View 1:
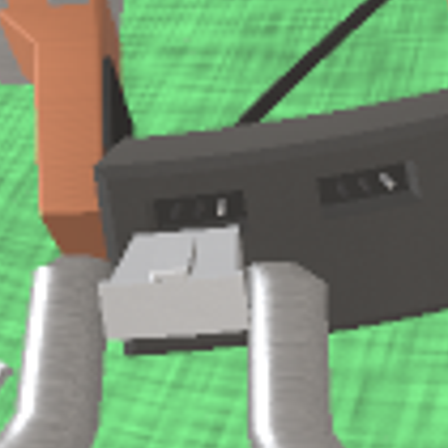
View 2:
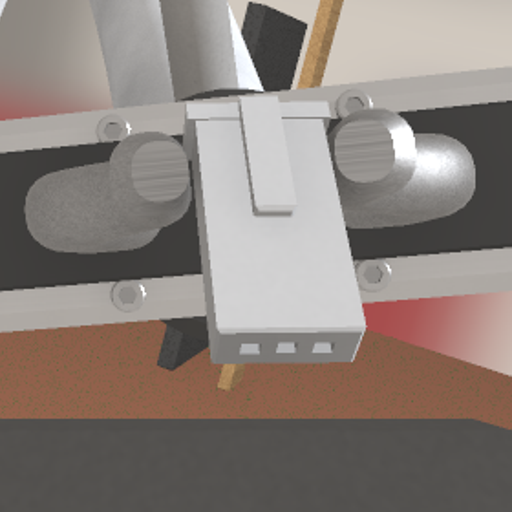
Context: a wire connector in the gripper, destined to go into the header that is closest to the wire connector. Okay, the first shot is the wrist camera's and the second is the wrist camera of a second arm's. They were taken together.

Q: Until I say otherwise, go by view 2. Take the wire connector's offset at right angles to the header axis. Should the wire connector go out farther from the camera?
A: No
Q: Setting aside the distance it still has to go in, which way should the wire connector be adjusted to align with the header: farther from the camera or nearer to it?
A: Nearer
